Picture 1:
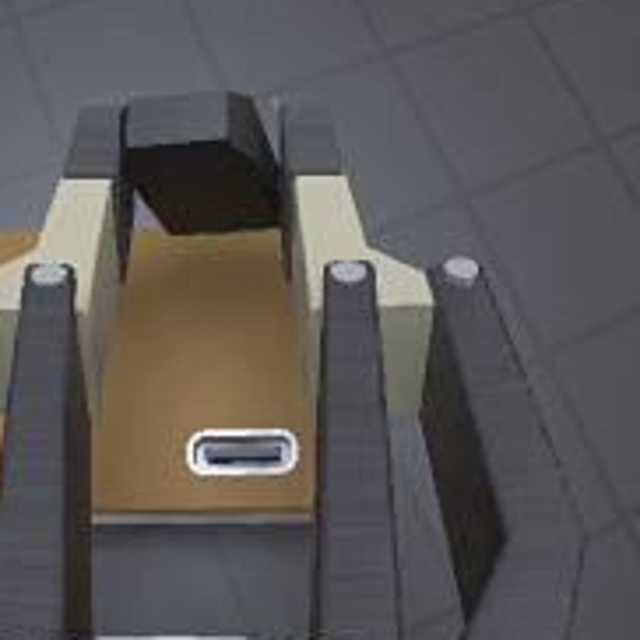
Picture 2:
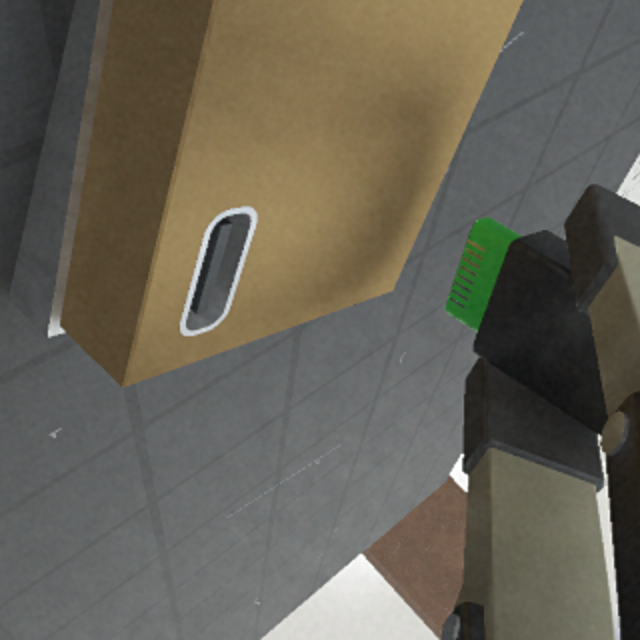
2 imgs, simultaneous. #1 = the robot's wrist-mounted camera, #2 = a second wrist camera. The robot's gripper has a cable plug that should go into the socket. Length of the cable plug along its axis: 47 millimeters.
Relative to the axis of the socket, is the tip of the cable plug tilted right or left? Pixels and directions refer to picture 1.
right

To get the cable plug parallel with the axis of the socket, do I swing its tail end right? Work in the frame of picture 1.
yes

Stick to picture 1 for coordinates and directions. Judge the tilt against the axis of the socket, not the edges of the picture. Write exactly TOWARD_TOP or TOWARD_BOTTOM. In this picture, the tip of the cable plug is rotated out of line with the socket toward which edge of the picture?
TOWARD_TOP

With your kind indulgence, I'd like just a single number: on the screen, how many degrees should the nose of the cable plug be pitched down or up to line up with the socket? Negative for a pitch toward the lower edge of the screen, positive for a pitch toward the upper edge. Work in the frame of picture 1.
-2°

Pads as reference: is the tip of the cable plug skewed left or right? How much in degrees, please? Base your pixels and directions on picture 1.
11 degrees right

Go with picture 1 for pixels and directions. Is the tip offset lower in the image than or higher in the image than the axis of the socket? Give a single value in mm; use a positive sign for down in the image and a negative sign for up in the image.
-44

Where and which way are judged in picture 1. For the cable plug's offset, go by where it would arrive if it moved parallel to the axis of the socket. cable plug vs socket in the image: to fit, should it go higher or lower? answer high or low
low

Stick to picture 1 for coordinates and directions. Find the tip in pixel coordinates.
(233, 219)

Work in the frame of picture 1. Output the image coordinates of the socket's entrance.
(242, 452)

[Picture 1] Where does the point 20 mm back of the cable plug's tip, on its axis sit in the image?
(212, 182)

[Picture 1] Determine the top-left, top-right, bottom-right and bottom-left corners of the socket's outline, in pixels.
(192, 436), (291, 433), (292, 467), (192, 470)

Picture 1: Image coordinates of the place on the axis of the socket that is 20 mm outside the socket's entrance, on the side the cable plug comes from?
(237, 435)

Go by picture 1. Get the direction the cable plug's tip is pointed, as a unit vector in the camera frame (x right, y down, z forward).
[0.16, 0.41, 0.90]

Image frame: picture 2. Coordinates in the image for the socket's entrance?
(217, 273)

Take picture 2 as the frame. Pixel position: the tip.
(466, 265)

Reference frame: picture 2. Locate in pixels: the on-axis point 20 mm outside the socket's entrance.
(320, 364)

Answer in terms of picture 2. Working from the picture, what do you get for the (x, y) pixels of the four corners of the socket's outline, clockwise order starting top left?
(214, 217), (255, 210), (220, 322), (181, 334)

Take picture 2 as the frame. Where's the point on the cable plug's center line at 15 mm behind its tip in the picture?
(535, 307)

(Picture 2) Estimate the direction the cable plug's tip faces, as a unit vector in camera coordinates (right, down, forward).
[-0.79, -0.52, 0.33]

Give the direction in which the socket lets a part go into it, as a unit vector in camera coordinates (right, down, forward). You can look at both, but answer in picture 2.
[-0.75, -0.62, 0.24]

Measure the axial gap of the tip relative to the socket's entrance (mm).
13

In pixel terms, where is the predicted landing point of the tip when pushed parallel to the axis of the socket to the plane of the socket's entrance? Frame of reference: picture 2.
(412, 222)

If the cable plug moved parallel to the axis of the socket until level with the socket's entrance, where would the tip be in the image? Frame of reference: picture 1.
(237, 243)
